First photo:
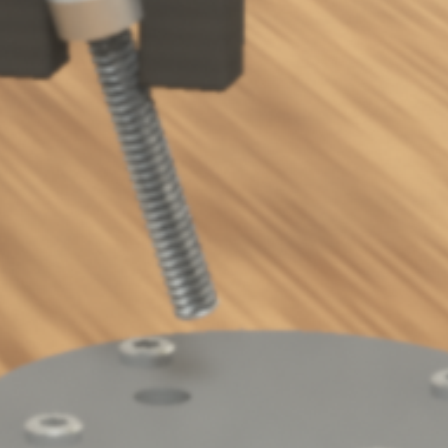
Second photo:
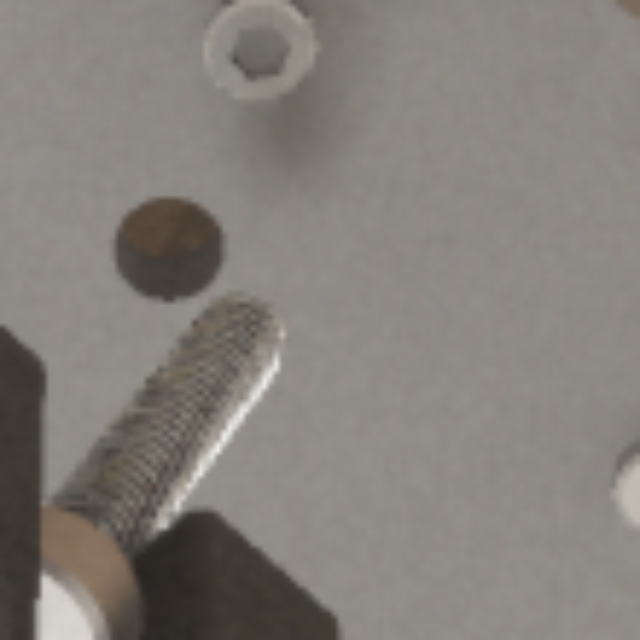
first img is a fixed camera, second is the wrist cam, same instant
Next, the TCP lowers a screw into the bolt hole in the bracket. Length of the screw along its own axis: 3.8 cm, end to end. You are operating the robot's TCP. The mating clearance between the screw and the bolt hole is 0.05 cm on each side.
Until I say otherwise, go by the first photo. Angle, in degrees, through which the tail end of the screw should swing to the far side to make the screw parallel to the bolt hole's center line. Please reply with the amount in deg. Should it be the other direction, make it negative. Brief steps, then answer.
If it were straight, the screw would be seen about 73° from end-on
It's seen about 67° from end-on
Its tail end leans 73 - 67 = 6° to the near side, so its tip points to the far side
Final answer: 6
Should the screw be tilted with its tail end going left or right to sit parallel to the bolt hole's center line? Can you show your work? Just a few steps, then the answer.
Tip at [197, 310]
30 mm back along its center line: [112, 47]
If it were straight, that would be at [197, 25]
The difference has a component of 85.3 px left
At about 9.94 px/mm, that's 85.3 / 9.94 = 8.6 mm
Its tail end leans asin(8.6 / 30) = 17° that way, so its tip points right
Final answer: Right
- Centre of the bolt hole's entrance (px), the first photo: [162, 396]
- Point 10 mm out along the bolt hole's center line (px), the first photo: [161, 303]
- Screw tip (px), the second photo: [242, 336]
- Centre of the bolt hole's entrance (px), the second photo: [169, 249]
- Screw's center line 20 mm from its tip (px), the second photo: [127, 486]
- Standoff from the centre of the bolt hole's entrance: 9.1 mm
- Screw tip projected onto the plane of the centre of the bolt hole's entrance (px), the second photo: [235, 268]
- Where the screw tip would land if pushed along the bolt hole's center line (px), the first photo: [197, 394]
